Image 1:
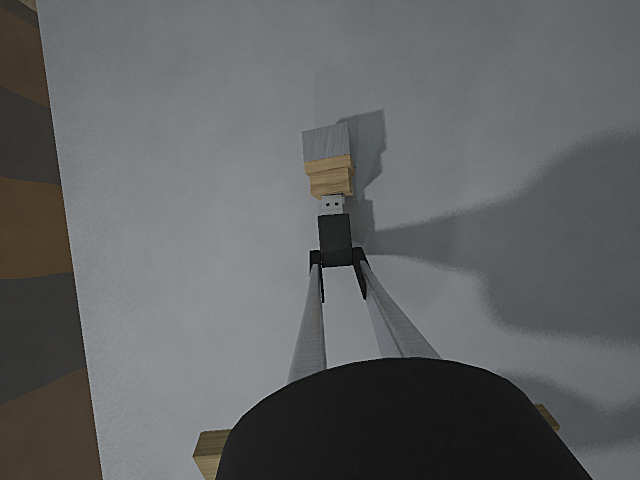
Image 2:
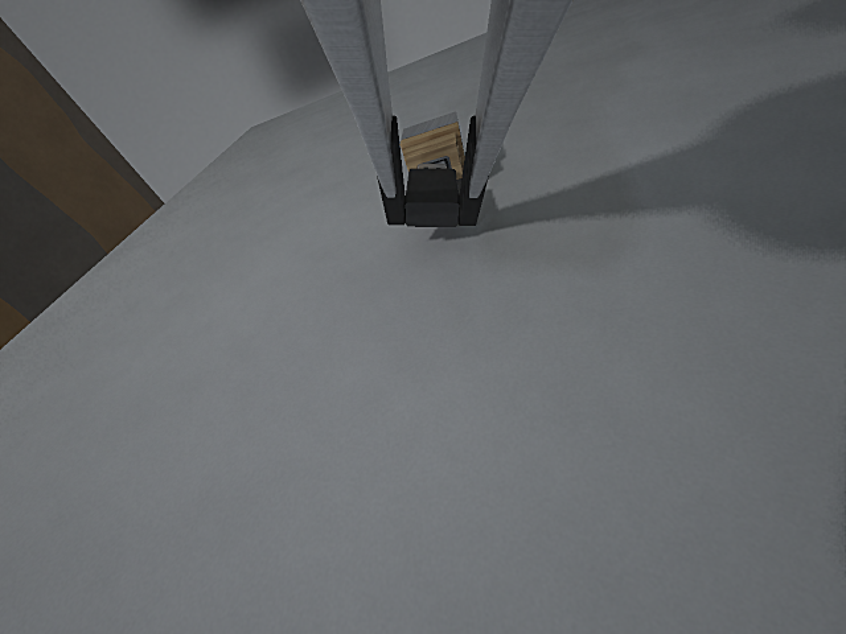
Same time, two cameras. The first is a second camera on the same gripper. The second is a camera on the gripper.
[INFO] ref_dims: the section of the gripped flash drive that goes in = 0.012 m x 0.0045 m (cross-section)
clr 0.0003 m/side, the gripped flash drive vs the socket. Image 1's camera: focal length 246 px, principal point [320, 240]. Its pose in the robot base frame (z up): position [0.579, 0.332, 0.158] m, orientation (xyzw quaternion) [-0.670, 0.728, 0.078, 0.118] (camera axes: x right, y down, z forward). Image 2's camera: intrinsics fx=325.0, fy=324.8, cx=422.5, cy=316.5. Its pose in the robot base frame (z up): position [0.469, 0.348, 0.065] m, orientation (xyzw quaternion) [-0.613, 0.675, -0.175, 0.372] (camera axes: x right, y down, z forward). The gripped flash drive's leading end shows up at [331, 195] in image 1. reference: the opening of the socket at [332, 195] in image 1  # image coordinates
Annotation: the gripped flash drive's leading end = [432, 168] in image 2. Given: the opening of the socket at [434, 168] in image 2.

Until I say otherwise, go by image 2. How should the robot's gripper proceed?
Roll the gripped flash drive 17 degrees counterclockwise, as seen from its tail end. Shift the gripped flash drive 0.9 mm right. Then push it straight in.
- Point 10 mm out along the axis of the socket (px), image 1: [334, 211]
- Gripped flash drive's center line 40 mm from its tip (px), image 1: [336, 262]
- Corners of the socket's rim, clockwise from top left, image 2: [418, 166], [447, 157], [449, 169], [422, 177]
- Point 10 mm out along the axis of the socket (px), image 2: [434, 177]
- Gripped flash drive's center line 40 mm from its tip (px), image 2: [432, 211]
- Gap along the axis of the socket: 0.2 mm
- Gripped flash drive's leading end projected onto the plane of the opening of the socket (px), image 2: [432, 168]
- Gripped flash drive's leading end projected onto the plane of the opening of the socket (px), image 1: [331, 195]
